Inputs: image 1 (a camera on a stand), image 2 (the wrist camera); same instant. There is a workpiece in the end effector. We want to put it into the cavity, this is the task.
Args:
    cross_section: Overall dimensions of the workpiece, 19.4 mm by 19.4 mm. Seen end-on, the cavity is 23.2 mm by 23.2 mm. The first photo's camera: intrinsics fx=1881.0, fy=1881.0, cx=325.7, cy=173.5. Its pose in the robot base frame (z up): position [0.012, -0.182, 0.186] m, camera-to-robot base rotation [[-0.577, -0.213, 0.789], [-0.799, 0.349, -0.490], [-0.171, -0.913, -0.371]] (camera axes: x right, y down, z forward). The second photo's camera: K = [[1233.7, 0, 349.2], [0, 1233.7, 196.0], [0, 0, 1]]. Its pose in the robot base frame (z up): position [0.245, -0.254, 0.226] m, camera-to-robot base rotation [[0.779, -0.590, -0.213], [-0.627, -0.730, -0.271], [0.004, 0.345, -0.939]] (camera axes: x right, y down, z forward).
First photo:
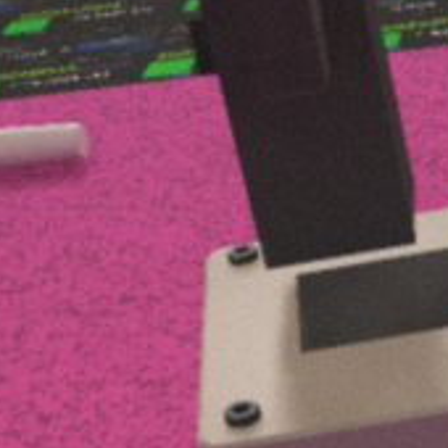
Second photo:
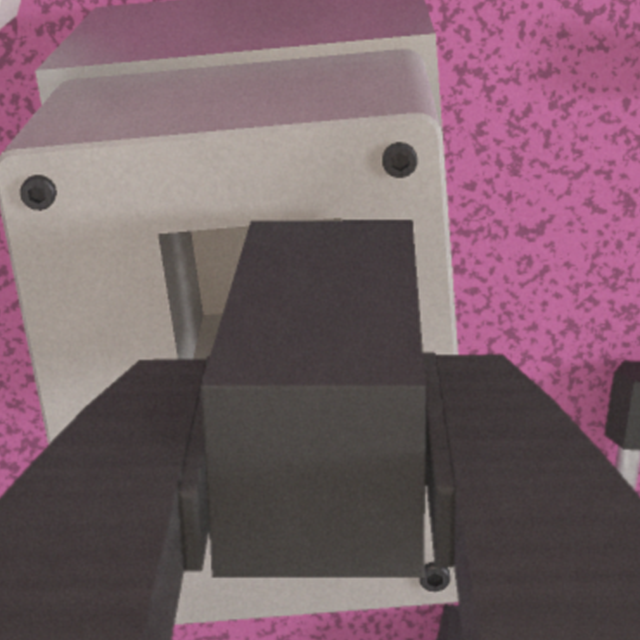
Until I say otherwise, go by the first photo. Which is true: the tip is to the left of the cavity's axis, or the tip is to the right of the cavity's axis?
left

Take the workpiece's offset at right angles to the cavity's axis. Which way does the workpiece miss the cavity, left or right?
left

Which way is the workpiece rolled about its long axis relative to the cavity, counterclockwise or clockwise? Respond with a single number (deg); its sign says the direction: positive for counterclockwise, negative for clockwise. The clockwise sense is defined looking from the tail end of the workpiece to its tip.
-4.5

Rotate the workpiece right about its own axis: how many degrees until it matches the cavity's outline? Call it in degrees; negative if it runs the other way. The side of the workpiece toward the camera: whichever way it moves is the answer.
+4.5

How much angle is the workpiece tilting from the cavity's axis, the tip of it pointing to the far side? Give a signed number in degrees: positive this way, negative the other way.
+1.3

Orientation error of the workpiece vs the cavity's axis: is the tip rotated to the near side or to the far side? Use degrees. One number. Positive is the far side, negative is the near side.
+1.3

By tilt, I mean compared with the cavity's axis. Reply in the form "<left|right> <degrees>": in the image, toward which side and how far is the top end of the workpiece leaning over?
left 2.2

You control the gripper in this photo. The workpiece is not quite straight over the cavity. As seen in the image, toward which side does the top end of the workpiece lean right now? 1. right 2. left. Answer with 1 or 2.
2

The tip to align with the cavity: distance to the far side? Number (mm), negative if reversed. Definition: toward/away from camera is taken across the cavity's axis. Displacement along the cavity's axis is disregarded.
-10

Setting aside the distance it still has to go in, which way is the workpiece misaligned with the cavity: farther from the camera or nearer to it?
Farther
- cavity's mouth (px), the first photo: (387, 296)
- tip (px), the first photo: (342, 225)
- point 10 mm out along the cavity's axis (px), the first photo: (374, 225)
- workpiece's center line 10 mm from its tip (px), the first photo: (326, 156)
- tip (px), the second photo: (333, 294)
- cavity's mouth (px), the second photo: (260, 309)
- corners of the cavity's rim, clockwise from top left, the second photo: (157, 233), (341, 217), (358, 381), (183, 395)
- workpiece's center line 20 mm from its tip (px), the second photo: (326, 366)
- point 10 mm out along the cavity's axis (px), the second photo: (255, 344)
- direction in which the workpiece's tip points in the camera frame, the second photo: [0.02, -0.31, 0.95]
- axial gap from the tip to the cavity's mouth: 7 mm
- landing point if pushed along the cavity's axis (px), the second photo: (333, 273)
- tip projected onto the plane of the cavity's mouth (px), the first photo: (351, 269)
